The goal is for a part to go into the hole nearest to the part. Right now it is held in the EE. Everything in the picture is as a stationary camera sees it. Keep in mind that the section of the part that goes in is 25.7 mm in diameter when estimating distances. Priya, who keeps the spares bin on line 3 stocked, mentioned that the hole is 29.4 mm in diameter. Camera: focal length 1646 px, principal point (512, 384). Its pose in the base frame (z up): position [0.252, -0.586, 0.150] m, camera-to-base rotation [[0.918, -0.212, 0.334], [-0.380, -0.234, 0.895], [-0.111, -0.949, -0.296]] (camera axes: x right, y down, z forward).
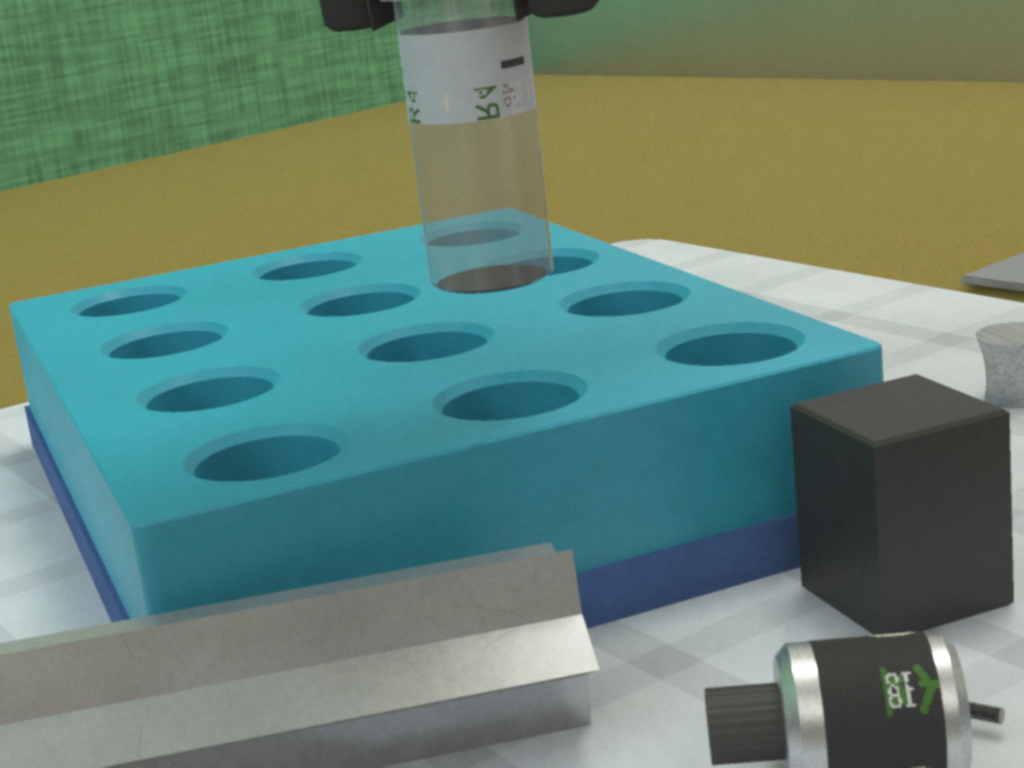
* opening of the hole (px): (509, 394)
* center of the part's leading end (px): (492, 278)
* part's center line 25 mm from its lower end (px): (477, 159)
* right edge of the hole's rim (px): (578, 386)
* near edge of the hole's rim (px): (512, 415)
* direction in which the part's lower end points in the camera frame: [0.11, 0.95, 0.30]
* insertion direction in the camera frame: [0.11, 0.95, 0.30]
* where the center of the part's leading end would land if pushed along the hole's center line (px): (506, 397)
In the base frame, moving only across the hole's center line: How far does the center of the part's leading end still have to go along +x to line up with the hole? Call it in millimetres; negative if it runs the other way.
1.3
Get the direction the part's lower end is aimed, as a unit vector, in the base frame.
[0.00, 0.00, -1.00]
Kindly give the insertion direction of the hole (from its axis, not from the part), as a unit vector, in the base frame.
[0.00, 0.00, -1.00]
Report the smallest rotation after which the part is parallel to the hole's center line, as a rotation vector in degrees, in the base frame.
[0, 0, 0]
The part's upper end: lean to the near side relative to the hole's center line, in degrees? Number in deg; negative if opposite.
0.2
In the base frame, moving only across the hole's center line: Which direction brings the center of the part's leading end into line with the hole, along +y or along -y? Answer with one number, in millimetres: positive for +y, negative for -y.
1.2
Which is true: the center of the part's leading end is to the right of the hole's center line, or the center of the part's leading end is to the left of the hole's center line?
left
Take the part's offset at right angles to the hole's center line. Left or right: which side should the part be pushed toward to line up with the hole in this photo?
right
